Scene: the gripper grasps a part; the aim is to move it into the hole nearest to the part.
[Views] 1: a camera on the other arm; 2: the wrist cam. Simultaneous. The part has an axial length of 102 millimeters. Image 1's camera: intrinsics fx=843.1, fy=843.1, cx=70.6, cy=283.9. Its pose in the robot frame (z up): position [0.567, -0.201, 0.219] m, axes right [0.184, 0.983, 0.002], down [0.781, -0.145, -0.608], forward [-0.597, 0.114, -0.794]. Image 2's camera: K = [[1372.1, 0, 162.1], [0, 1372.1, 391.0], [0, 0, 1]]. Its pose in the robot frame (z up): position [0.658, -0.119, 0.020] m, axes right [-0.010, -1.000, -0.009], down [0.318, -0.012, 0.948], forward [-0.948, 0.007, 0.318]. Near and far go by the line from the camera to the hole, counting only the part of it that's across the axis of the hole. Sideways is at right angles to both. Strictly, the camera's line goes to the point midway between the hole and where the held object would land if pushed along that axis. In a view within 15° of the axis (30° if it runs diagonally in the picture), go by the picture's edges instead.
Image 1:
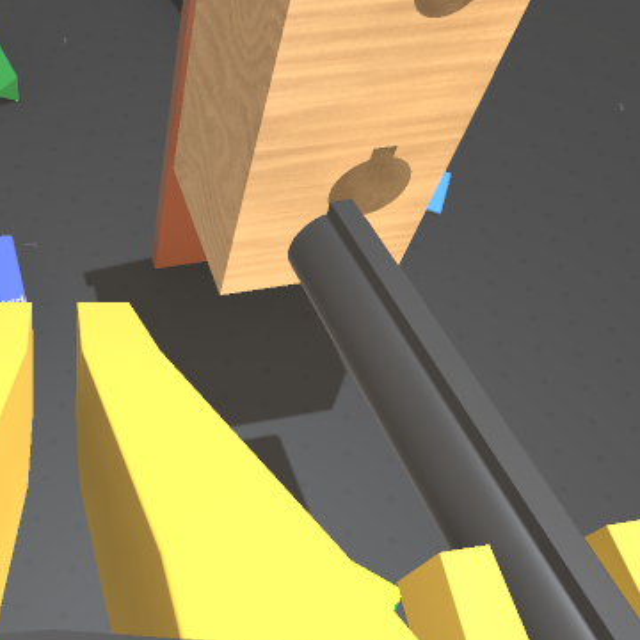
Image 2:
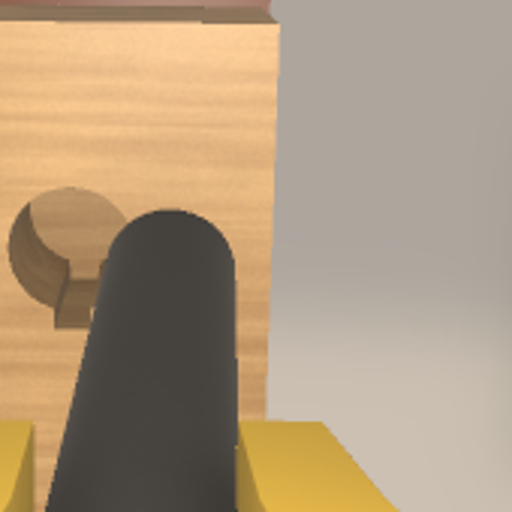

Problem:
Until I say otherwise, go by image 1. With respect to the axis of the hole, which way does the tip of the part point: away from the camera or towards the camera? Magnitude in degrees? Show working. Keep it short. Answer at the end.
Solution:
Tip at x=327, y=241
50 mm back along its center line: x=435, y=416
If it were straight, that would be at x=420, y=431
The difference has a component of 6.9 px towards the camera
At about 1.93 px/mm, that's 6.9 / 1.93 = 3.6 mm
Its back end leans asin(3.6 / 50) = 4° that way, so its tip points away from the camera
Answer: away, 4°

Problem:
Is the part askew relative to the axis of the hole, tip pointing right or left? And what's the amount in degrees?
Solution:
left, 5°

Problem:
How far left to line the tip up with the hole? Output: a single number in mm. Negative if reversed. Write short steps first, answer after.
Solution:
Tip at x=327, y=241, hole at x=369, y=187
Gap along the axis ≈ 14.2 mm
Pushed straight in, it lands at x=306, y=197
Its miss has a component of 60.5 px left
Scale that way ≈ 4.33 px/mm
Offset = 60.5 / 4.33 = 14.0 mm
Answer: -14.0
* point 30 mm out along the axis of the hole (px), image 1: x=422, y=283
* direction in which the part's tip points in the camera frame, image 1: [-0.21, -0.71, 0.67]
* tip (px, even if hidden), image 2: x=170, y=270
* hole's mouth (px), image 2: x=71, y=250
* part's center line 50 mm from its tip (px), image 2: x=155, y=408
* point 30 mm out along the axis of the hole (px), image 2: x=55, y=296
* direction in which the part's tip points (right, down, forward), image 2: [0.04, -0.41, 0.91]
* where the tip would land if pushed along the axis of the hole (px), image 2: x=170, y=250
